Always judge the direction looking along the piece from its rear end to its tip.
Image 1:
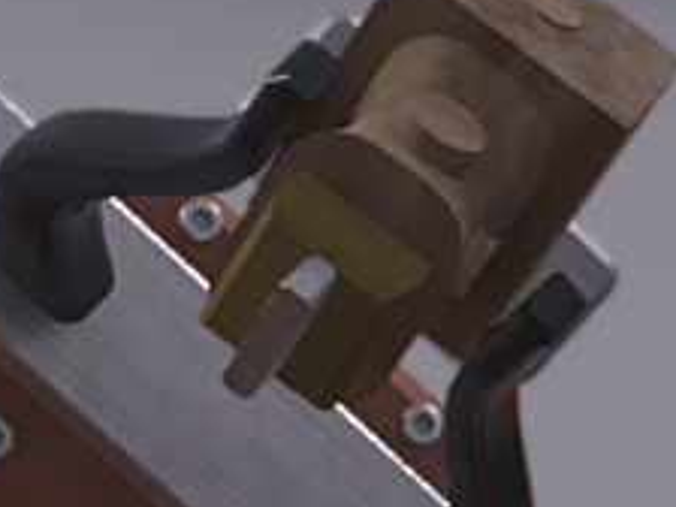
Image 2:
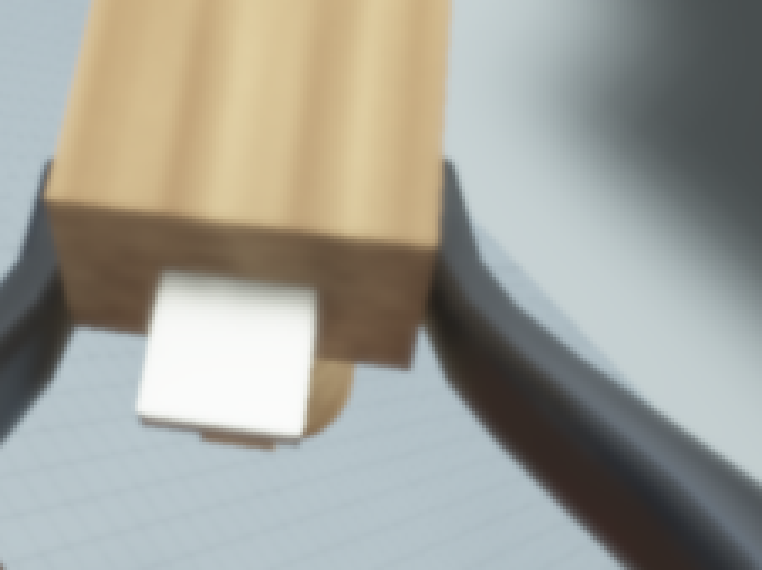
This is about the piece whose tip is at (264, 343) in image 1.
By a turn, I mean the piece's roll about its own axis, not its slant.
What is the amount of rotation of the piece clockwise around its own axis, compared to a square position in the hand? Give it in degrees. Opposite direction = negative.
+8
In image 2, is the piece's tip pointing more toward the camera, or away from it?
Away
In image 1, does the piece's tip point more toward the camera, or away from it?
Toward
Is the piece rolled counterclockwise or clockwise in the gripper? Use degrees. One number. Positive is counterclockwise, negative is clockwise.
-8
